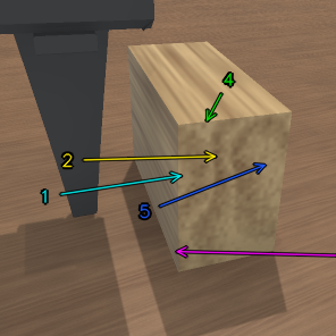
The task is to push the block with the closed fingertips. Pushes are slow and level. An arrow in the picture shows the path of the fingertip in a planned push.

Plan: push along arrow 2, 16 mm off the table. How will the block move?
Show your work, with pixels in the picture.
The push goes from [83, 159] to [215, 156].
In the picture, it goes mostly right.
The center of mass is at [194, 140]. Projected to the push's height, it's at [194, 173].
The push's line passes above the center of mass.
Pushing right, above the center of mass, turns it clockwise.
Answer: It slides, and turns clockwise by about 40° (seen from above).
